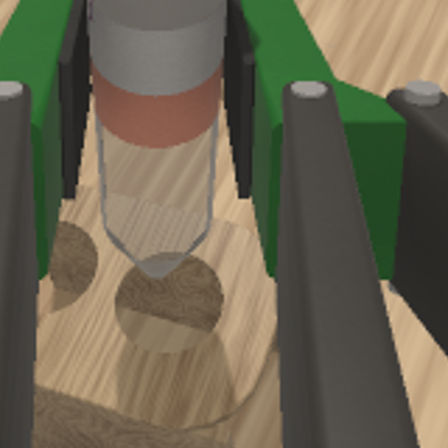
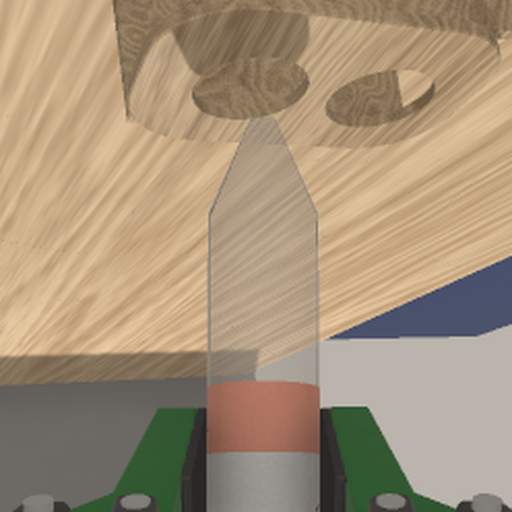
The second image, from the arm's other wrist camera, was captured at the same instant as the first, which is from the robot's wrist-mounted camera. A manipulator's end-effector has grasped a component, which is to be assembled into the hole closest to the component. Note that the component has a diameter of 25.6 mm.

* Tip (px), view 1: (157, 267)
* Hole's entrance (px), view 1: (168, 300)
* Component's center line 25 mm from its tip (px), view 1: (157, 208)
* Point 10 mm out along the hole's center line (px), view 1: (163, 279)
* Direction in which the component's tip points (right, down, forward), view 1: [-0.01, 0.74, 0.67]
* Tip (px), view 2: (263, 121)
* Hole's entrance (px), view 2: (250, 90)
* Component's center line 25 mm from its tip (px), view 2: (263, 225)
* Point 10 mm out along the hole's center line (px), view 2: (256, 132)
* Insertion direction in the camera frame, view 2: [-0.13, -0.99, 0.10]
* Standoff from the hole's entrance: 5 mm
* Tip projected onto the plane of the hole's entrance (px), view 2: (260, 103)
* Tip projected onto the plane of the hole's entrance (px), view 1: (159, 276)

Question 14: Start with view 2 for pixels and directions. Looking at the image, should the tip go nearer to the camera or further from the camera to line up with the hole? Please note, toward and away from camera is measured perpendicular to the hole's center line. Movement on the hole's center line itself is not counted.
Nearer

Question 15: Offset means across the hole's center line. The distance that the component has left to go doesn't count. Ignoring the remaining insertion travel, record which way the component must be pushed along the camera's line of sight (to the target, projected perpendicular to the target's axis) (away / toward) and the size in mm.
Toward, 7 mm

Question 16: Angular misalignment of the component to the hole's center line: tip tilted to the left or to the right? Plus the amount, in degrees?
Right, 8°

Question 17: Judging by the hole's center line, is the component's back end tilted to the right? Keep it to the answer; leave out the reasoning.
No

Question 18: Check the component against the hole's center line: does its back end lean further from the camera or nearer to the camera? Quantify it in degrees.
0°
